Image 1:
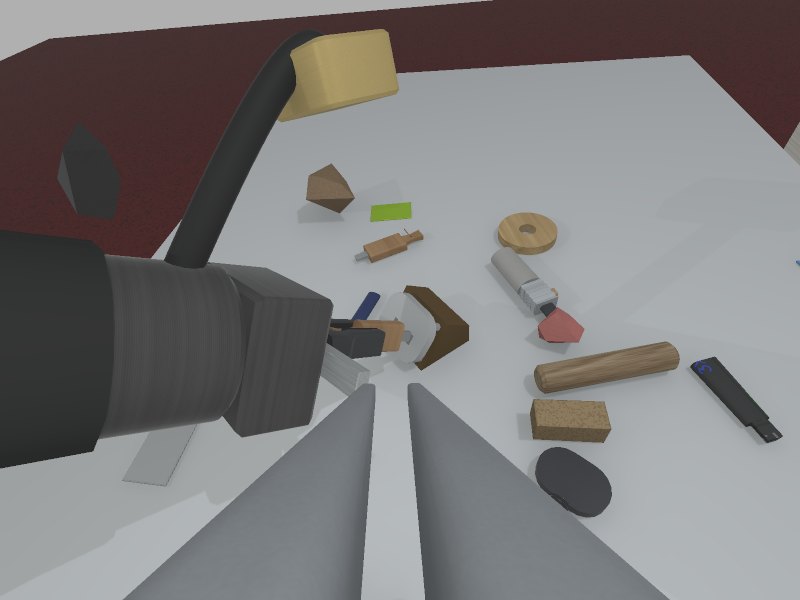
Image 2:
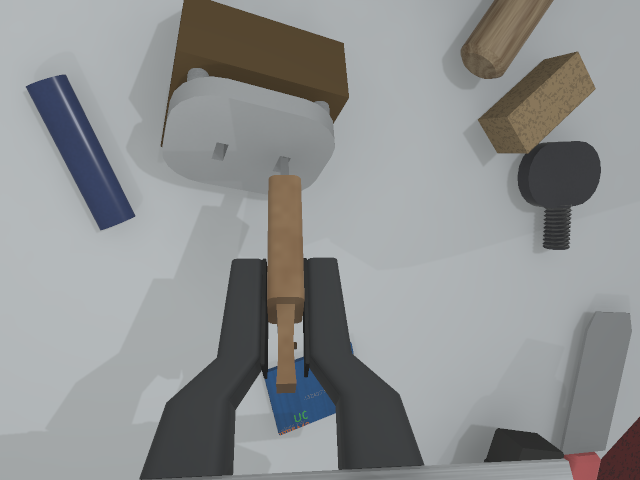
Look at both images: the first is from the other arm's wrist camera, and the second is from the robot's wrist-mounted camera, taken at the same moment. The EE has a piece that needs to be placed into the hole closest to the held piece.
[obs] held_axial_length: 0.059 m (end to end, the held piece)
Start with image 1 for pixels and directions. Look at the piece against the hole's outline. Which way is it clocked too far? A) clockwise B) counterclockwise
B
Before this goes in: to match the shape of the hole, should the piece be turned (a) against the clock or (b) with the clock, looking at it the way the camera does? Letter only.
b
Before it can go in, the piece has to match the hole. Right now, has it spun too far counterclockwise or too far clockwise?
counterclockwise
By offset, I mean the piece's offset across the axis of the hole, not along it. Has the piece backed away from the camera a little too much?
No
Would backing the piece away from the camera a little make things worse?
No
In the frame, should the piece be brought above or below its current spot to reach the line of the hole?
Below
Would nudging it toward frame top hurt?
Yes
